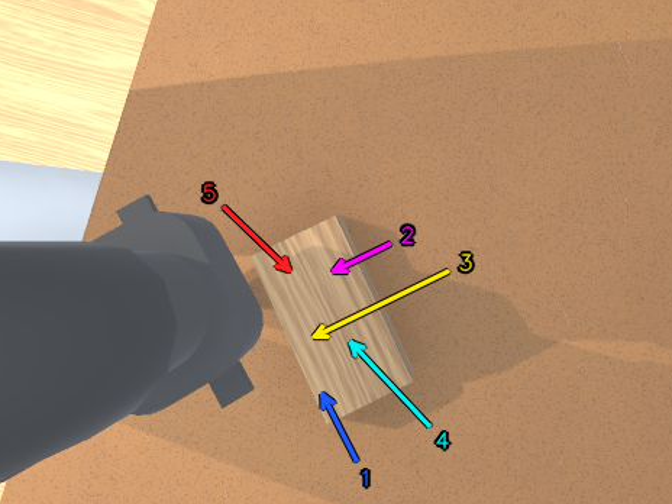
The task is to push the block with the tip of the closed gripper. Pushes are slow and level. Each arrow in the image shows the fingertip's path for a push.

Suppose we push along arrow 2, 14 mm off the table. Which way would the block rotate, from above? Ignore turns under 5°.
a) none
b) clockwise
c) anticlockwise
c

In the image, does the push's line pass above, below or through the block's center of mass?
Above it

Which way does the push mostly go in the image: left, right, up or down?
left

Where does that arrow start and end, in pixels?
From (389, 244) to (334, 271)
